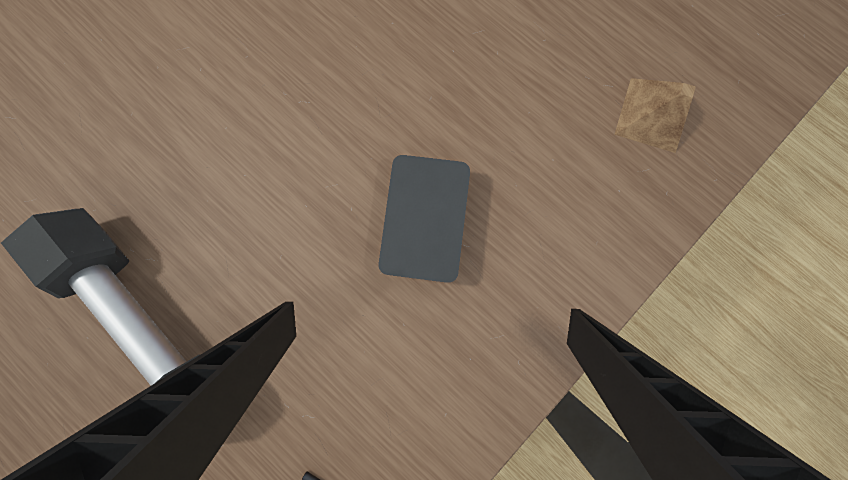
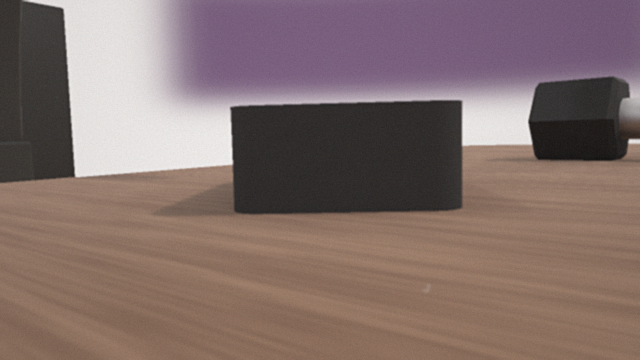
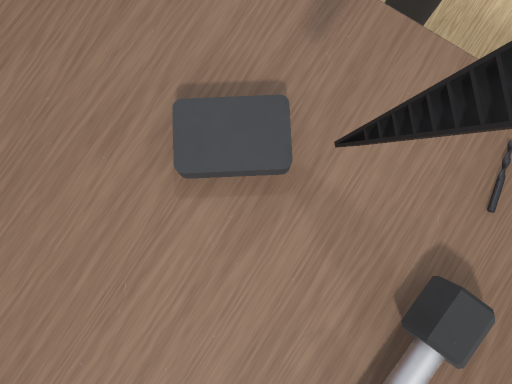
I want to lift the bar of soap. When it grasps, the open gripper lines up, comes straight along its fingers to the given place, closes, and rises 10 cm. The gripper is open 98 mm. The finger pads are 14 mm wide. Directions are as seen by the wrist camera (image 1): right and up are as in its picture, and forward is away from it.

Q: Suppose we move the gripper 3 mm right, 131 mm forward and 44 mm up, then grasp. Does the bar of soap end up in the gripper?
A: Yes

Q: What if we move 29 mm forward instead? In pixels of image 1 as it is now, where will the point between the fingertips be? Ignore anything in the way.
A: (429, 307)

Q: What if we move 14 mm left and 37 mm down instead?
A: (392, 426)

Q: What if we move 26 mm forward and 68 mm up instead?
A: (429, 151)

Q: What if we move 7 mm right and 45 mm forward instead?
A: (442, 300)

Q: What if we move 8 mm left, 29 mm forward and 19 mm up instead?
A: (411, 265)

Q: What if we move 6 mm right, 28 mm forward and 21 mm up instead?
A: (442, 259)

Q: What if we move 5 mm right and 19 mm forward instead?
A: (441, 311)

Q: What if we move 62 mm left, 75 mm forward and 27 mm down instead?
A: (319, 339)
